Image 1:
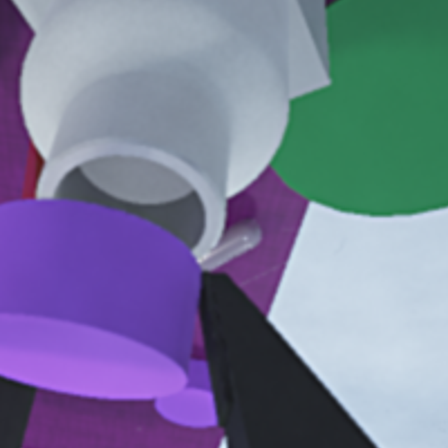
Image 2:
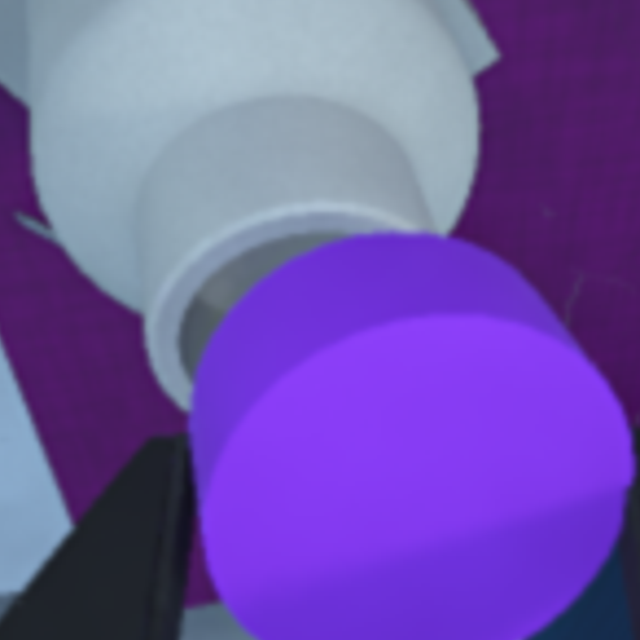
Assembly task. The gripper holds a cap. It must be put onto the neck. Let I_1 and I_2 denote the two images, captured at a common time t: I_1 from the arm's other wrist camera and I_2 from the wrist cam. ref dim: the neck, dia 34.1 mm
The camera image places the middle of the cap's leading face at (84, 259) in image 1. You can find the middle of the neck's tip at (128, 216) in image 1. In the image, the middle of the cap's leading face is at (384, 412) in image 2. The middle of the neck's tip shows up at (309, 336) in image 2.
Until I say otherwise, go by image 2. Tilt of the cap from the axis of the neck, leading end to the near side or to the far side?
Far side
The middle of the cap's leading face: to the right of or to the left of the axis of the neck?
Right
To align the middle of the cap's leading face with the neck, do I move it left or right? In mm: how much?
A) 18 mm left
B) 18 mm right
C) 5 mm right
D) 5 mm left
D
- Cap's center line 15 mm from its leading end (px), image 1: (67, 343)
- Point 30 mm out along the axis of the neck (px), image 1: (98, 353)
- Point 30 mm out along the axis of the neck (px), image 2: (366, 561)
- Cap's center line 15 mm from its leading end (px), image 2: (418, 495)
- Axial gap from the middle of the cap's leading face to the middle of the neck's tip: 12 mm
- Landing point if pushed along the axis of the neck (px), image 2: (360, 332)
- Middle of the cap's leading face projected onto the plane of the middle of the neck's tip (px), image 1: (97, 210)
